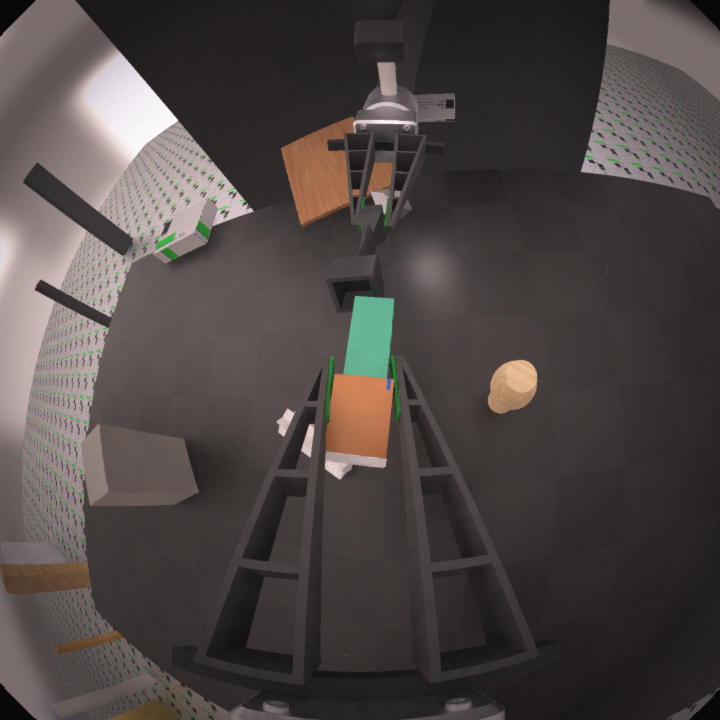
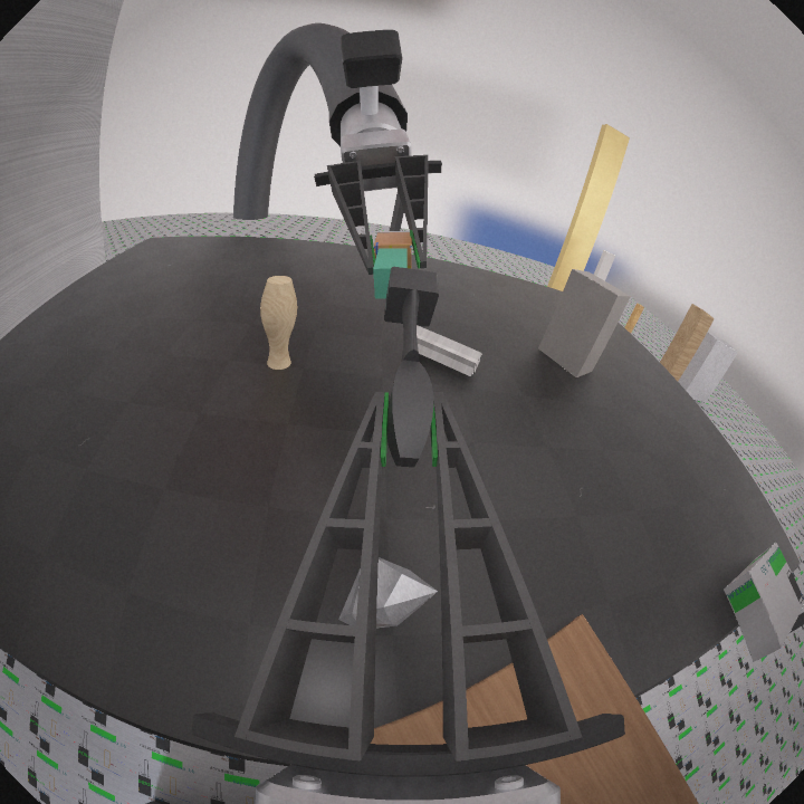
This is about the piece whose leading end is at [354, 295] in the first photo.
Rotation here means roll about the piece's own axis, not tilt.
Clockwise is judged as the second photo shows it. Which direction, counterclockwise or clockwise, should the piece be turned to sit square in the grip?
Counterclockwise
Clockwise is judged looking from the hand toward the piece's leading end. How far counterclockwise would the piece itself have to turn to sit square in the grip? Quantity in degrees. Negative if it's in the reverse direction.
10
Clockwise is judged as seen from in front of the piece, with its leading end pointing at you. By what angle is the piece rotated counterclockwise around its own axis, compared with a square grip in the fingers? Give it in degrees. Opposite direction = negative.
10
